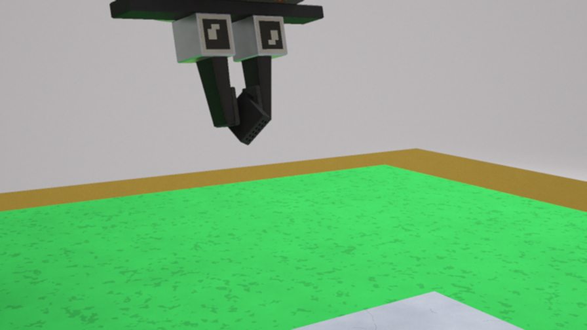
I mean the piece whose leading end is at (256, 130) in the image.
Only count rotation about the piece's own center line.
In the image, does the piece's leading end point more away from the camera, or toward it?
toward

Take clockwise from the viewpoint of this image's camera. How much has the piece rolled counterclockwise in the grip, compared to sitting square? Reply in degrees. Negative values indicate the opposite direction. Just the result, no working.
-26

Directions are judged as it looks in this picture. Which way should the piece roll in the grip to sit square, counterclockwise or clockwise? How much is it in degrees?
counterclockwise, 26 degrees

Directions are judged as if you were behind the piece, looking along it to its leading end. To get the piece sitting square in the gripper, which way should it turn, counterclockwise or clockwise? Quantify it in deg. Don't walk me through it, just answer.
clockwise, 26 degrees
